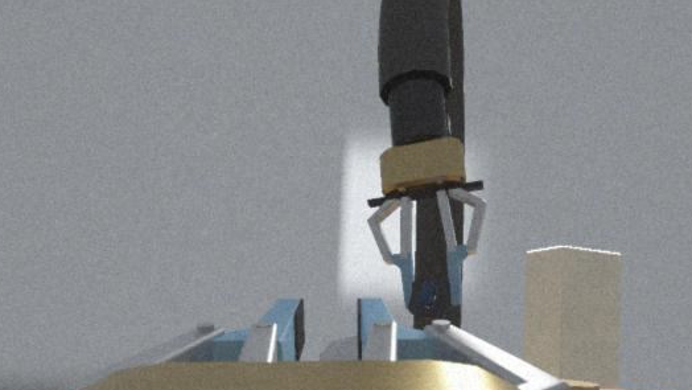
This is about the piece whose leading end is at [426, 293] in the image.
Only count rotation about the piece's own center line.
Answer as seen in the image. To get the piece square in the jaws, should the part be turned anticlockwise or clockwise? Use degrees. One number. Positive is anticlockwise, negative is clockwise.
+17
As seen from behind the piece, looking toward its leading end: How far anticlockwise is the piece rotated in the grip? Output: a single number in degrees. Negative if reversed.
+17
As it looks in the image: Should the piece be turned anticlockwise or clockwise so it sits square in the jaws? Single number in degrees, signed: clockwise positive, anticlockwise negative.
-17
